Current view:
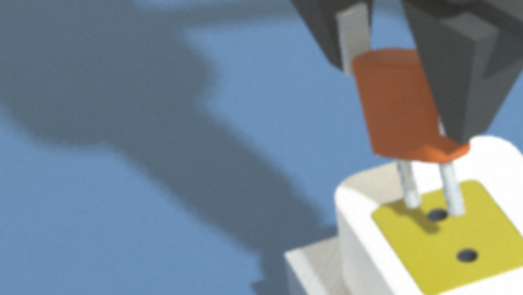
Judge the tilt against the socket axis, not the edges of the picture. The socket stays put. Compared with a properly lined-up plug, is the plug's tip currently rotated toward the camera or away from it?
The tip is rotated 21.9° toward the camera.

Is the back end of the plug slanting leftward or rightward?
It slants leftward.

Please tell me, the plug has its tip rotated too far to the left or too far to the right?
Too far to the right.

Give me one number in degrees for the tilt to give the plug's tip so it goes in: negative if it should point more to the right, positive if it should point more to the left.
+9.2°

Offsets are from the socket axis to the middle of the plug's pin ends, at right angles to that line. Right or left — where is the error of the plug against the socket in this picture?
Left

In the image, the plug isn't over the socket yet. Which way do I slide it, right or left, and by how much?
Right, 4 mm

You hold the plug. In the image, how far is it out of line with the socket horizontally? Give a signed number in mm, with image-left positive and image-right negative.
+4 mm
